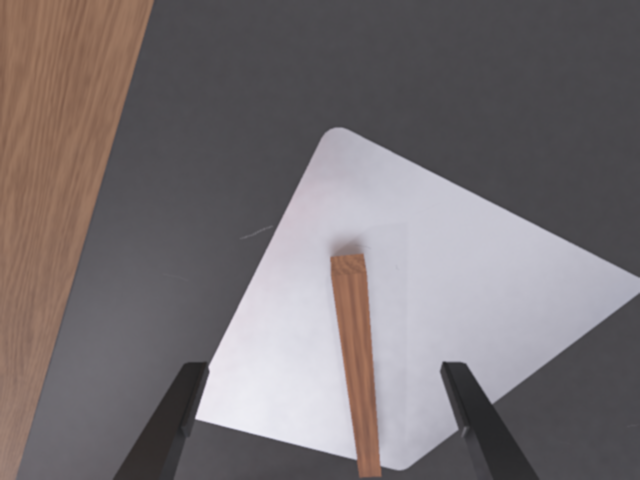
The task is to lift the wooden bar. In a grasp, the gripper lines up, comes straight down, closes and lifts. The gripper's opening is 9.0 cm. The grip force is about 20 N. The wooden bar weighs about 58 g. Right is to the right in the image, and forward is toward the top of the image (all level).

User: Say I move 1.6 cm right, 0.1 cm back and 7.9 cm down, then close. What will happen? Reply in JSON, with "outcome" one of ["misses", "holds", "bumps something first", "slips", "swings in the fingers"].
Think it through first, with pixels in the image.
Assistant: Open fingertips: (273, 252) and (427, 251)
Their height above the table: 0.7 cm
Way in: clear.
Between the pads: nothing. They close 0.2 cm to the side of it.
Answer: {"outcome": "misses"}

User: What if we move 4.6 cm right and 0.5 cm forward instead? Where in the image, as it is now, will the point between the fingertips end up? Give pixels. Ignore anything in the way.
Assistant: (446, 359)

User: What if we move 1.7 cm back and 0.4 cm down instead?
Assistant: (324, 384)

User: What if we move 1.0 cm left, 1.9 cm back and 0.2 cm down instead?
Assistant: (299, 390)

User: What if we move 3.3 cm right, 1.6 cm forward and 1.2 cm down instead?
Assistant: (408, 314)

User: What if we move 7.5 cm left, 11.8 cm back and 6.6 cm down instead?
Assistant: (222, 391)

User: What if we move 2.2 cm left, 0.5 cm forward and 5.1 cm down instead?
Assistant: (281, 274)

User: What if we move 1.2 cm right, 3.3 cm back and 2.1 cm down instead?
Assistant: (348, 371)
